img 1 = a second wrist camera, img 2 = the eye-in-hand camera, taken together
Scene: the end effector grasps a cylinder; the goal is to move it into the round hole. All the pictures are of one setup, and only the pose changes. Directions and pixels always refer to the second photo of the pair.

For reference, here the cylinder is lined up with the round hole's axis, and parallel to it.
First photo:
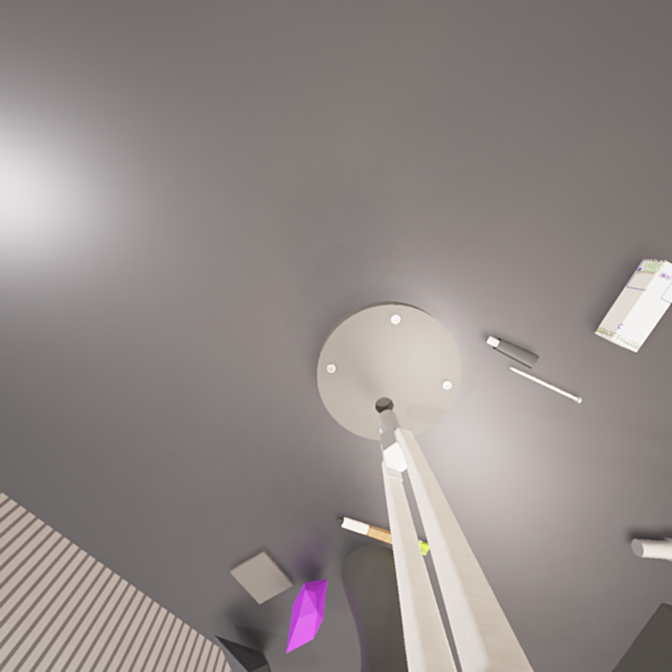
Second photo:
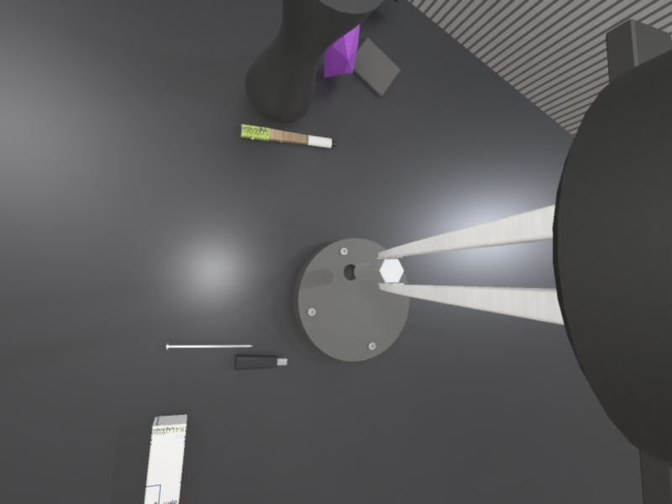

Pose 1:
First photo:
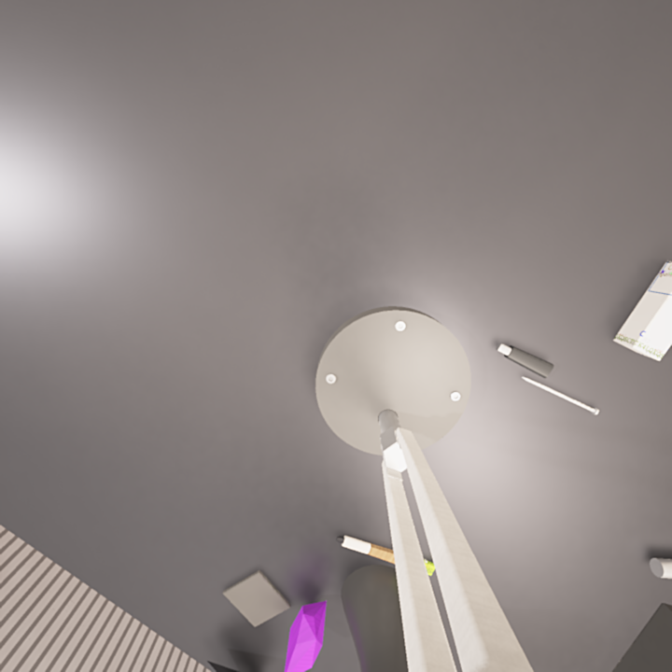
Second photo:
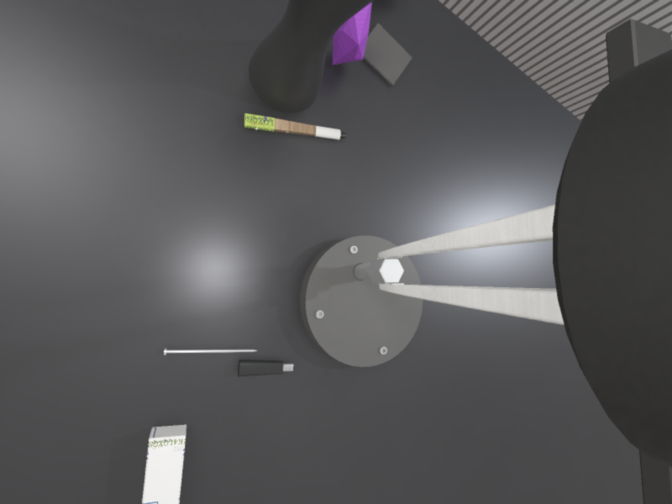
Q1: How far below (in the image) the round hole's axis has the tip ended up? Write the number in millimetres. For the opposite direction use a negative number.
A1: 0.0
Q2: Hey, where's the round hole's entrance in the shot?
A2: [361, 271]

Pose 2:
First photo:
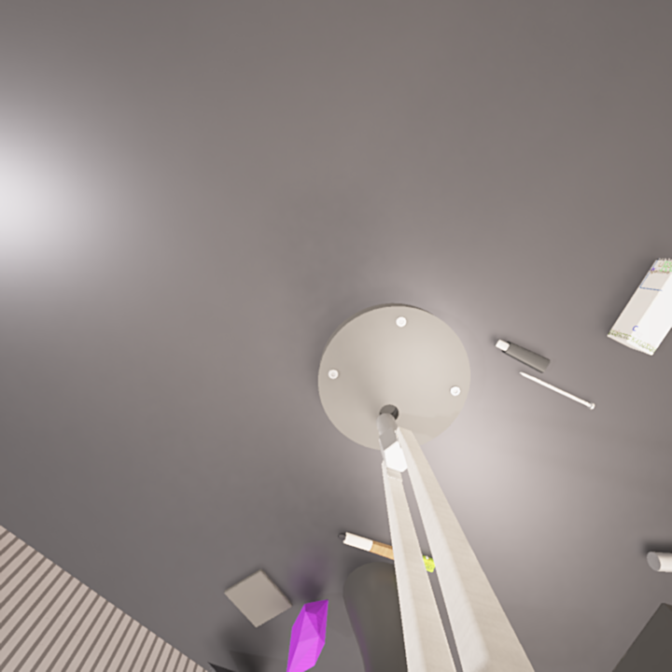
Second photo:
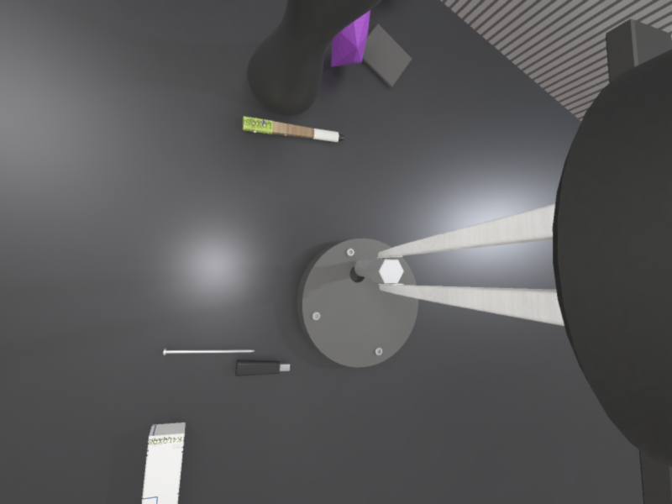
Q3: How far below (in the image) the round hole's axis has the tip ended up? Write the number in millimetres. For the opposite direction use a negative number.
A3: -3.9
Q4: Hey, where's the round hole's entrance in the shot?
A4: [357, 274]

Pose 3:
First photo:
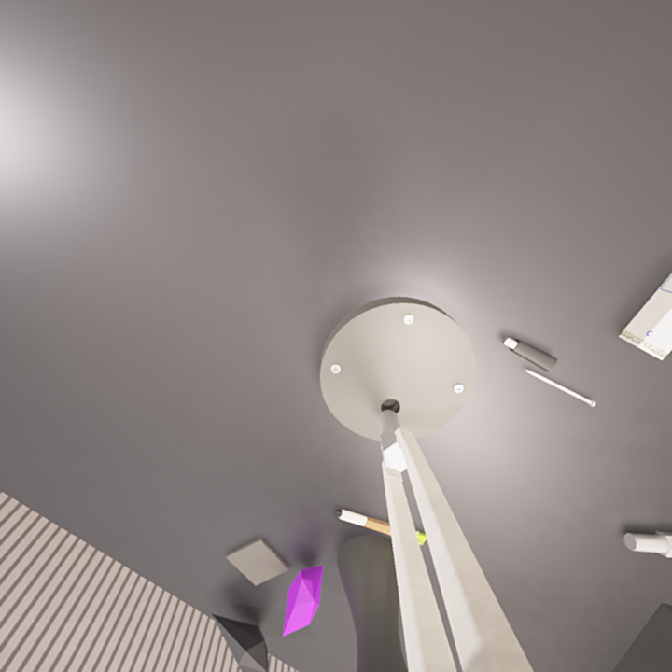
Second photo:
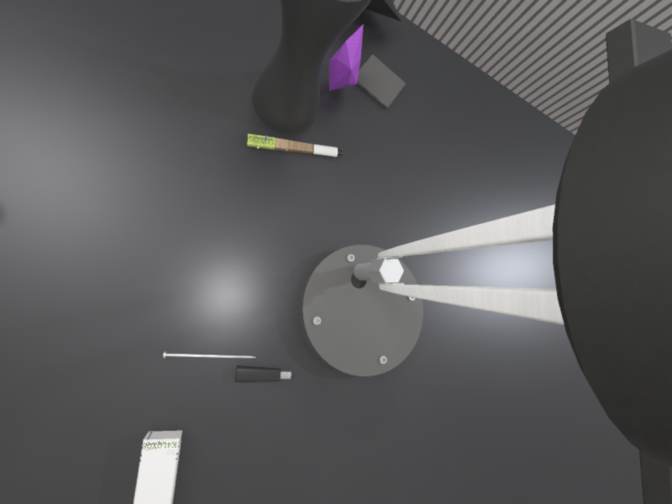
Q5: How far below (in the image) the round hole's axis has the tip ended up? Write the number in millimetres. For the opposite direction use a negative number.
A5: -4.4
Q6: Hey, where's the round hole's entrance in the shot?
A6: [358, 279]
